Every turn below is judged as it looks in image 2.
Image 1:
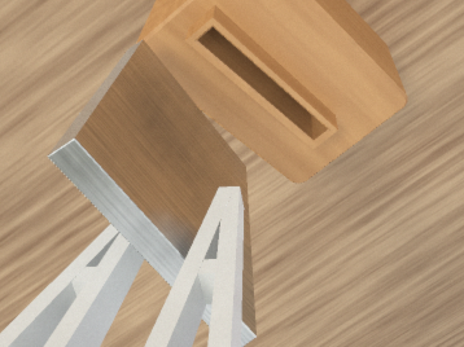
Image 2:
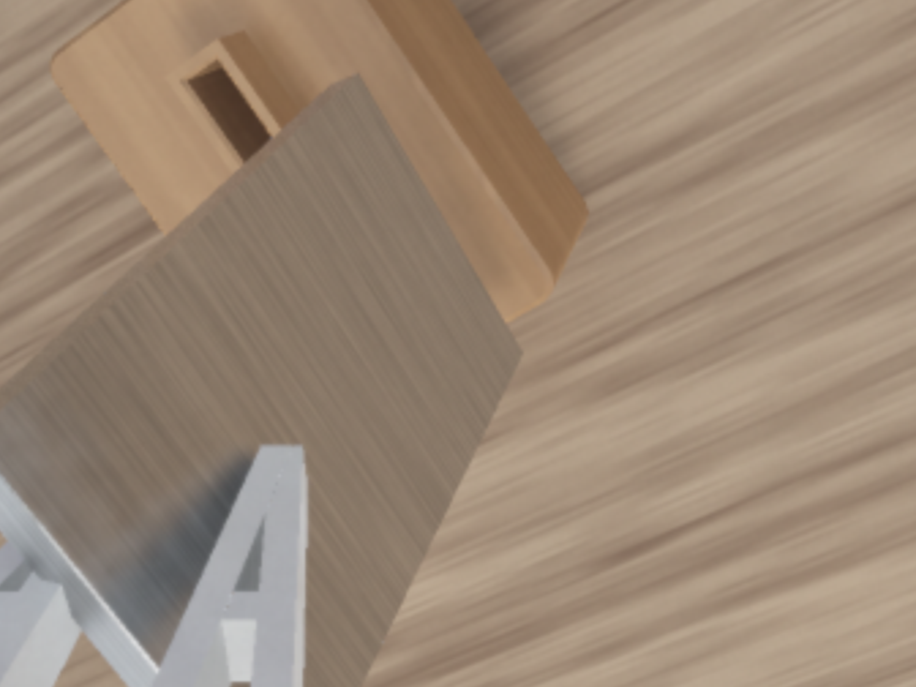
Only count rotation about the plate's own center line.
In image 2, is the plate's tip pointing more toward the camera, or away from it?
away
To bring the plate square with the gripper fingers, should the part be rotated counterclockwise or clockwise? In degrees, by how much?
clockwise, 27 degrees
